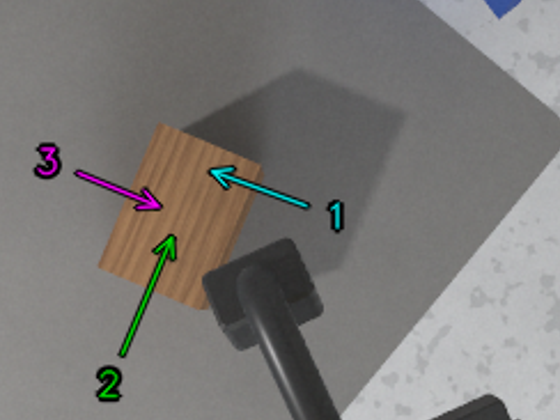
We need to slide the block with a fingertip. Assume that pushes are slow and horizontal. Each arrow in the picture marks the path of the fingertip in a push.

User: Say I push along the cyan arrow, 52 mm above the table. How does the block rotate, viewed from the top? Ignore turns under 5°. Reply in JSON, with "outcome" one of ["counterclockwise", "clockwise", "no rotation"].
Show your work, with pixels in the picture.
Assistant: The push goes from (307, 206) to (212, 171).
In the picture, it goes mostly left.
The center of mass is at (184, 219). Projected to the push's height, it's at (180, 217).
The push's line passes above the center of mass.
Pushing left, above the center of mass, turns it counterclockwise.
Answer: {"outcome": "counterclockwise"}
